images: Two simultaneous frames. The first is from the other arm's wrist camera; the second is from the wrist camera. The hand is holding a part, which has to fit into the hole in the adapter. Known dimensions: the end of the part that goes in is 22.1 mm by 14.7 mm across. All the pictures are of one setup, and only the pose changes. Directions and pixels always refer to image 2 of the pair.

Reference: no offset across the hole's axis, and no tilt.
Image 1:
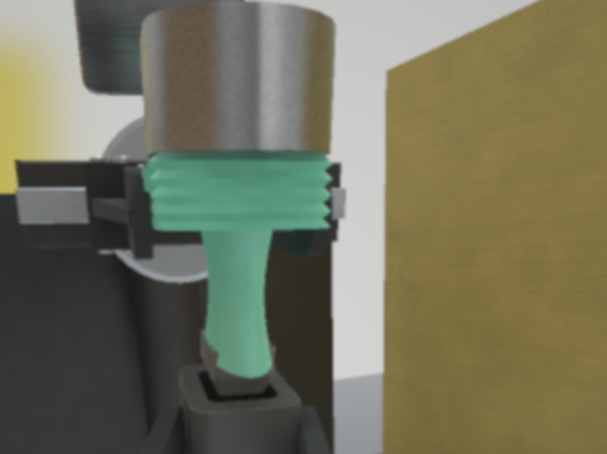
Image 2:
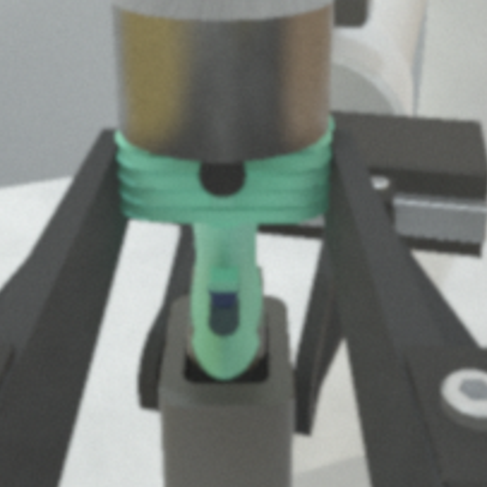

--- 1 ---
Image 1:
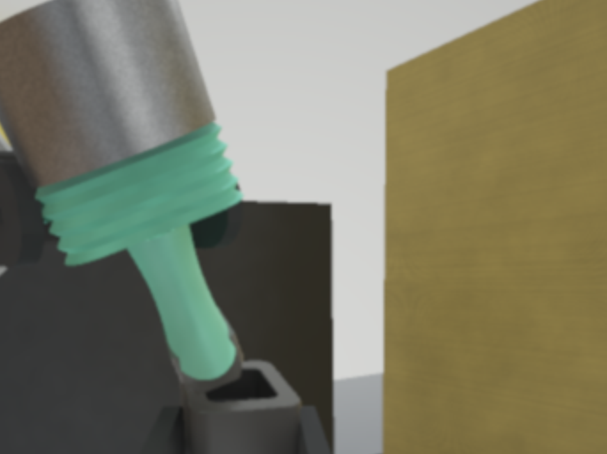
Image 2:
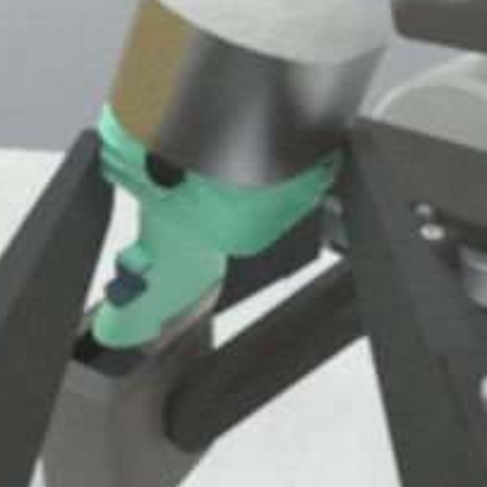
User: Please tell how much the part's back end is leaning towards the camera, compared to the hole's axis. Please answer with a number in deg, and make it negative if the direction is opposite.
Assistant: +9
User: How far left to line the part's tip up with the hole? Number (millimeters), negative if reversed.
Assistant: +5.9
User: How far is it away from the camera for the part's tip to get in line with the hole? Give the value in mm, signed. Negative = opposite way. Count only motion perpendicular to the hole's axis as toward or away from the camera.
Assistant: +2.2
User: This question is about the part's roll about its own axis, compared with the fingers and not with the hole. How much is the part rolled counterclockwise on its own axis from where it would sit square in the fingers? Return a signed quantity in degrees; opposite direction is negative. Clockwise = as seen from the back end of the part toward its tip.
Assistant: -31
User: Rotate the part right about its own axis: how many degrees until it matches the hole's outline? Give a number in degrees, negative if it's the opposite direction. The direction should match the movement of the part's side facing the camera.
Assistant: -1
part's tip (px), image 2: [154, 322]
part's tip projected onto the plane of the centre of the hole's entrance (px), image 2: [154, 338]
